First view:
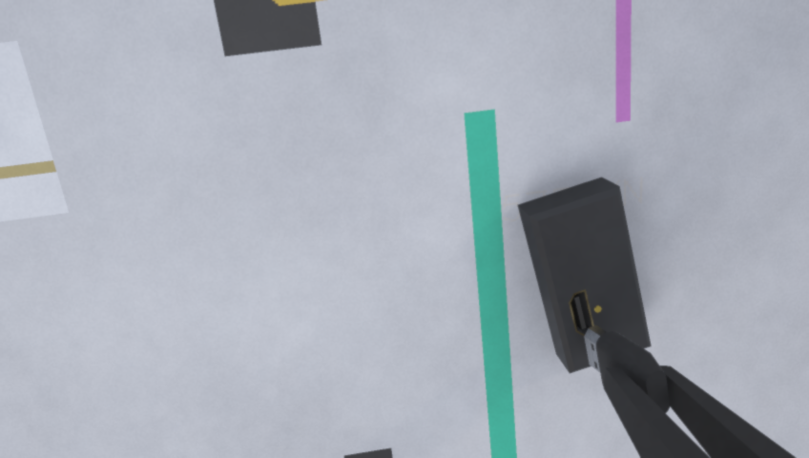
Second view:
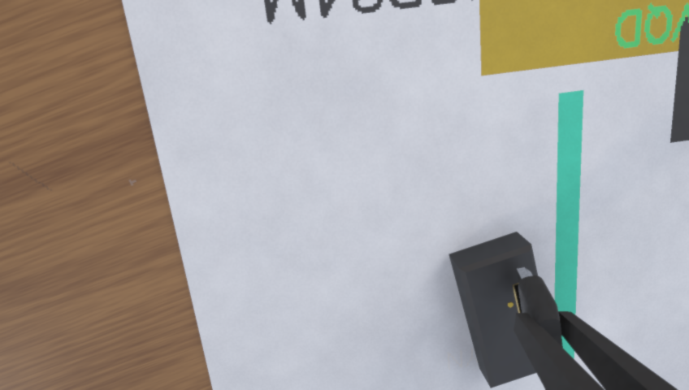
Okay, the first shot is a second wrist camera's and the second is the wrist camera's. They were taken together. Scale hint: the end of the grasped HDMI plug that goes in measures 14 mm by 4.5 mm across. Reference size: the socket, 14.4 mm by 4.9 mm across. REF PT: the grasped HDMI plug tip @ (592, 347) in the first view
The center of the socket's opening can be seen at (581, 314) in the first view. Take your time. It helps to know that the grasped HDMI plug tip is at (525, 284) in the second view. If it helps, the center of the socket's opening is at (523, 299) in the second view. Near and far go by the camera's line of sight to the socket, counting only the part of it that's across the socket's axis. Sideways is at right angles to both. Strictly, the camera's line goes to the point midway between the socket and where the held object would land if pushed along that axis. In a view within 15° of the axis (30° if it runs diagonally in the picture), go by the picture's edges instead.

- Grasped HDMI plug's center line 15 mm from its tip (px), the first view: (623, 369)
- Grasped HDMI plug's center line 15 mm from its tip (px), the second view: (537, 308)
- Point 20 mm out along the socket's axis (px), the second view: (550, 329)
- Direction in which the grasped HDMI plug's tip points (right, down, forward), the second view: [0.07, -0.37, 0.92]
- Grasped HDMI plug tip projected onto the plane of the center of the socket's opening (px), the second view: (519, 278)
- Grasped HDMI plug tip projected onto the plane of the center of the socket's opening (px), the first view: (586, 340)
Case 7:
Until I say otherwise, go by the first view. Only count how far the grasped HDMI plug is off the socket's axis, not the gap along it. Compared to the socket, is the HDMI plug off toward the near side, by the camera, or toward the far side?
Toward the far side, 8.5 mm.
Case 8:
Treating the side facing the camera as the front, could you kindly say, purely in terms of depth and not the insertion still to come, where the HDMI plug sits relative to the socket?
Behind it
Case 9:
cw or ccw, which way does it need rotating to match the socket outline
ccw
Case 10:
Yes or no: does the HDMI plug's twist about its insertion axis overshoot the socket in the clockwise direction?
Yes
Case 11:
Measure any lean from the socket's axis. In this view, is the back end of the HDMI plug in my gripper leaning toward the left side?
No
